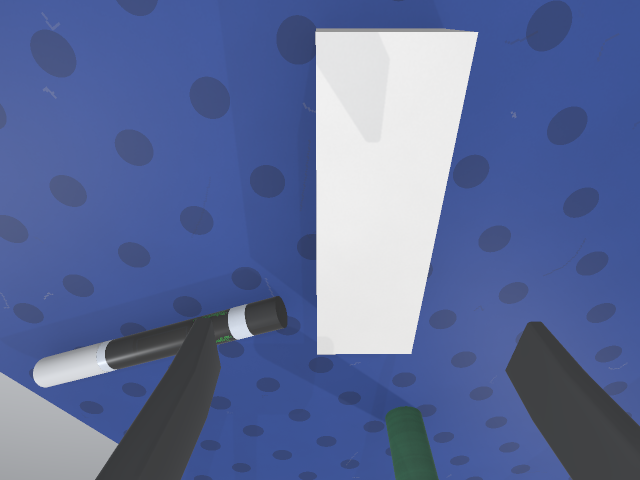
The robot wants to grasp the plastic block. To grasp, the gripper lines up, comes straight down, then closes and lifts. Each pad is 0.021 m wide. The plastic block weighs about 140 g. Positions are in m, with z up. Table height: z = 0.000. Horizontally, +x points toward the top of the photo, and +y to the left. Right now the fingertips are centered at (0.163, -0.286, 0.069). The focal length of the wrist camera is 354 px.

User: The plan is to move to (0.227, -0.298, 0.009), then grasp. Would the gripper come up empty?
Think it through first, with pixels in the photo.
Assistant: Open fingertips: (270, 64) and (523, 70)
Their height above the table: 0.009 m
Way in: clear.
The fingers overlap it by 0.020 m from their tips.
Width at the pads: 0.042 m
Once gripped, the pads press on it head-on.
Weight: about 140 g
Center of mass: (370, 216), 0.053 m horizontally from the middle of where it's gripped
The pads can hold that.
Answer: No
